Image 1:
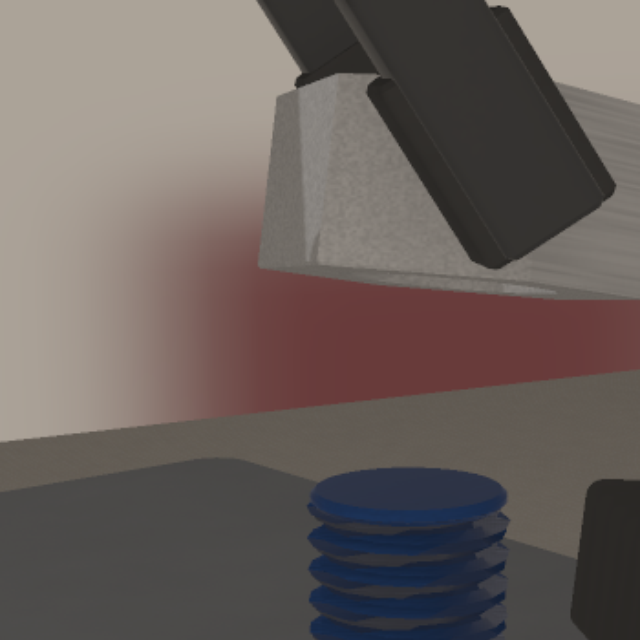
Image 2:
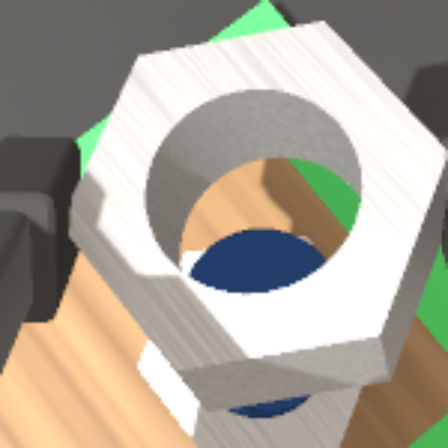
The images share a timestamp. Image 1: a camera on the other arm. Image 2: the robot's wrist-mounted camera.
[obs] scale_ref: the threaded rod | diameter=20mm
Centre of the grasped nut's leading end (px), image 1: (445, 283)
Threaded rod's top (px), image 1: (407, 487)
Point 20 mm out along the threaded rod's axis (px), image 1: (407, 287)
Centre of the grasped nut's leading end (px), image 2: (276, 247)
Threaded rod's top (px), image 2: (261, 307)
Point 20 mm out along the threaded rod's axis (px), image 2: (262, 280)
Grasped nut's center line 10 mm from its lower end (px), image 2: (263, 214)
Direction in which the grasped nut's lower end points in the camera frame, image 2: [0.13, 0.38, 0.92]
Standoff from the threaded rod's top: 20.4 mm
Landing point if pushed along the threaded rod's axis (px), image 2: (274, 279)
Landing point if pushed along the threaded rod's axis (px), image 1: (444, 489)
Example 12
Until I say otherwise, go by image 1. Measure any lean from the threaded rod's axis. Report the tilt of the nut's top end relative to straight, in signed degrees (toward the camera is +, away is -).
-10°
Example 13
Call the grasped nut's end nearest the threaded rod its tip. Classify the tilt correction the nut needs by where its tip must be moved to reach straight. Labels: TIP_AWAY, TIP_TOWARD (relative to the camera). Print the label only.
TIP_AWAY
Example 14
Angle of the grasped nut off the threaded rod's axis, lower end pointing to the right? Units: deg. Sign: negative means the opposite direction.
-7
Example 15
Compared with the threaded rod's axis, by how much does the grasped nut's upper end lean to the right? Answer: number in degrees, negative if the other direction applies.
+7
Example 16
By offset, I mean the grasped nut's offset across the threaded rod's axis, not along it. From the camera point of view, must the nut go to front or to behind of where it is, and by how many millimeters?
To behind, 0.7 mm
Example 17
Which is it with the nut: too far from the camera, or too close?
Too close to the camera, 0.7 mm.
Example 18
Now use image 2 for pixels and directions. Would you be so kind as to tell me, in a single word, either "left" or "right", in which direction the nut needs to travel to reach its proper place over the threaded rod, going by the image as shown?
left
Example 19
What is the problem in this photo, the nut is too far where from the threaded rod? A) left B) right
B
